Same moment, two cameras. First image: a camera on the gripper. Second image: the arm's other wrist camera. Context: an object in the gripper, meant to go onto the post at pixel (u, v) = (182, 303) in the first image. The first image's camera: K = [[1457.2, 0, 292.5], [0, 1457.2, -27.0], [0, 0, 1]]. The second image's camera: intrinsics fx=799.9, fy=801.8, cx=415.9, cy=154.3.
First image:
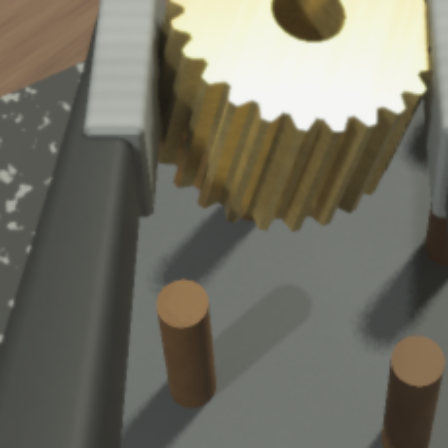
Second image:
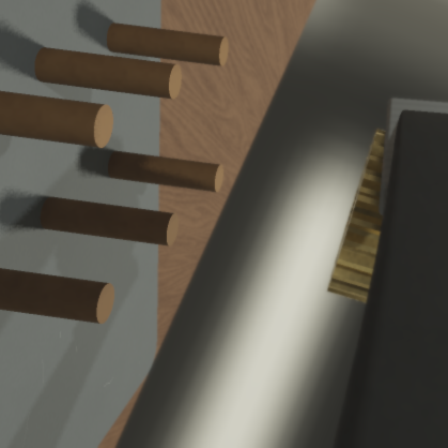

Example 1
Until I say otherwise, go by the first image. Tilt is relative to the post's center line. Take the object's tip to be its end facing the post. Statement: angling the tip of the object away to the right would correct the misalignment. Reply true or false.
true
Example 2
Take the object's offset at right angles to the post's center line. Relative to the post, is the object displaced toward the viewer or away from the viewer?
Away from the viewer
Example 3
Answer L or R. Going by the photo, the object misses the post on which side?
R
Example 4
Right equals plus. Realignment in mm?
-11.0 mm
